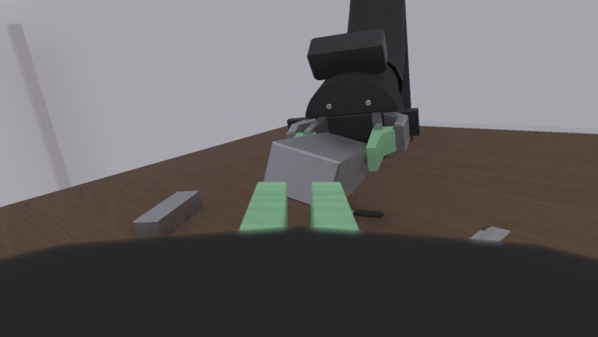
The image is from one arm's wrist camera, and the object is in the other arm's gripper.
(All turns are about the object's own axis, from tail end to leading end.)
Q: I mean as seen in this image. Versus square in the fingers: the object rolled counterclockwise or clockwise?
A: Clockwise

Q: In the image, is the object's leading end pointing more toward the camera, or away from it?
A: Toward

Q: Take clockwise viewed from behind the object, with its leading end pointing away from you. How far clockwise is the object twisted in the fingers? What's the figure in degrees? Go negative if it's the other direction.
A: -19

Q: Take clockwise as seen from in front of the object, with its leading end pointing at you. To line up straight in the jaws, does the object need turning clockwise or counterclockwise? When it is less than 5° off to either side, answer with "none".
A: Counterclockwise

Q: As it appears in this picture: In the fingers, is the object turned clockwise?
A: Yes
